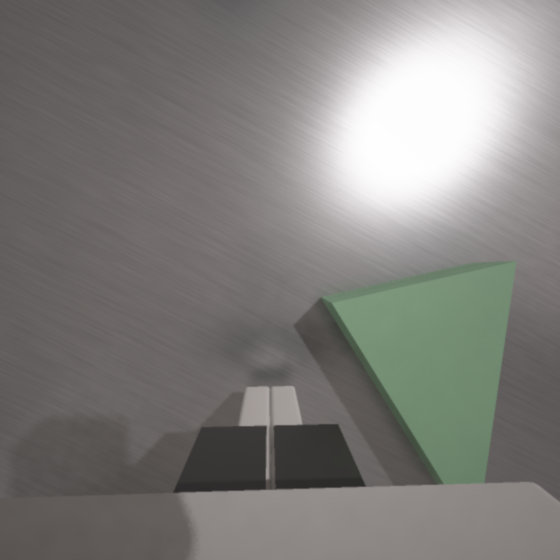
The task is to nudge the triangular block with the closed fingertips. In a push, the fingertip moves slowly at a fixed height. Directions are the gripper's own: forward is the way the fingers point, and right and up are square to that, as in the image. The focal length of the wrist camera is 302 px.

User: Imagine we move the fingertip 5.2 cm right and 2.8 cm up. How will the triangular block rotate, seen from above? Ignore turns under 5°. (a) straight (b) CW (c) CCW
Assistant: b
